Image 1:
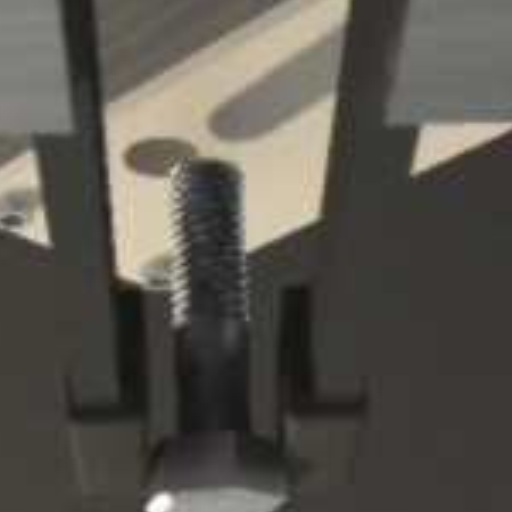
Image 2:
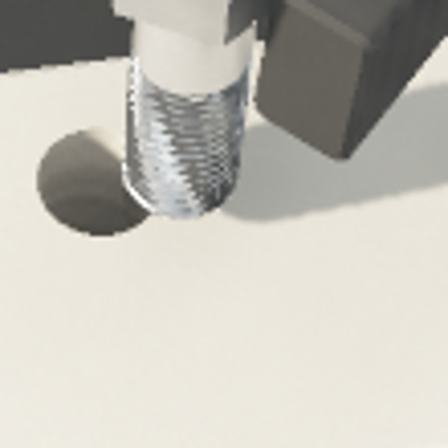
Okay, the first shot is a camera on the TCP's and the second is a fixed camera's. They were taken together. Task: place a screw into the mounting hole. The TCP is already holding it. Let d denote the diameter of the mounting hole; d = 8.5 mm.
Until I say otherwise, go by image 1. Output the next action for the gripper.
Swing the screw's tail end 6° toward the viewer, pivoting on its tip. Move the screw 5 mm to the left and 2 mm away from the viewer. Then slide it straight in.
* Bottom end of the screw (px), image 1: (206, 171)
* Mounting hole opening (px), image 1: (161, 157)
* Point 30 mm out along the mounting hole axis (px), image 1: (166, 416)
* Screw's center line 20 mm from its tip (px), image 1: (211, 351)
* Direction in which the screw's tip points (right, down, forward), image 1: [-0.01, -0.95, 0.30]
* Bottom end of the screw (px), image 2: (180, 170)
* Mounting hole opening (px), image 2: (98, 182)
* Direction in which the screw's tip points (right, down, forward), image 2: [0.04, 0.31, 0.95]
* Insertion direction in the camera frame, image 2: [-0.02, 0.40, 0.92]
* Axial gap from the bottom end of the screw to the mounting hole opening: 3 mm
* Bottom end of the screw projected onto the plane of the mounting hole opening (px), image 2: (175, 194)
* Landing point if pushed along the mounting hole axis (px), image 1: (206, 145)
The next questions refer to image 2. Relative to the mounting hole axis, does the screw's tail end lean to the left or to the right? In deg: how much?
Left, 3°
